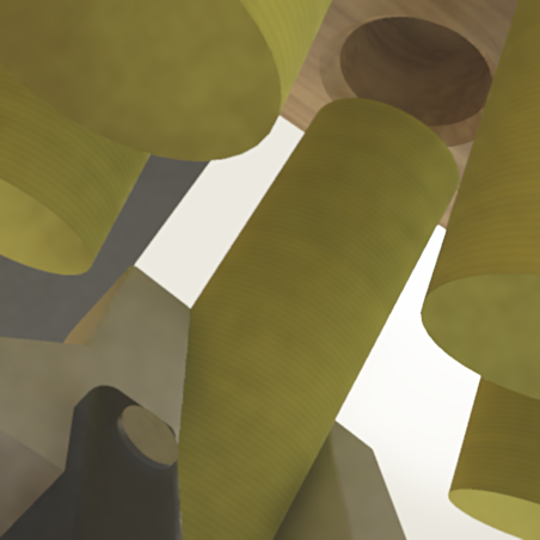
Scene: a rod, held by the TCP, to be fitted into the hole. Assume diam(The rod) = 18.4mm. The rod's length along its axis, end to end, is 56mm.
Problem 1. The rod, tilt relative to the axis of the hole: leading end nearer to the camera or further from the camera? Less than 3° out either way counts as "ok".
ok

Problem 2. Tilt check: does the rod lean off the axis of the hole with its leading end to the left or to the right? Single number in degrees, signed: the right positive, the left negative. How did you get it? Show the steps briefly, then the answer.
Leading end at [383, 156]
30 mm back along its center line: [256, 372]
If it were straight, that would be at [295, 390]
The difference has a component of 43.0 px to the left
At about 9.94 px/mm, that's 43.0 / 9.94 = 4.3 mm
Its rear end leans asin(4.3 / 30) = 8° that way, so its leading end points to the right
Answer: 8
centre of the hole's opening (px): [408, 87]
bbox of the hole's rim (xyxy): [334, 29, 487, 137]
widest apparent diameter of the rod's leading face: 159 px
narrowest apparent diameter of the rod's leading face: 90 px
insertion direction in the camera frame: [0.37, -0.83, 0.41]
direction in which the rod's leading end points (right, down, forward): [0.50, -0.78, 0.37]
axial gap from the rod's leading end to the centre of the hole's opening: 10.2 mm
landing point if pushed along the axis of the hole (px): [407, 90]
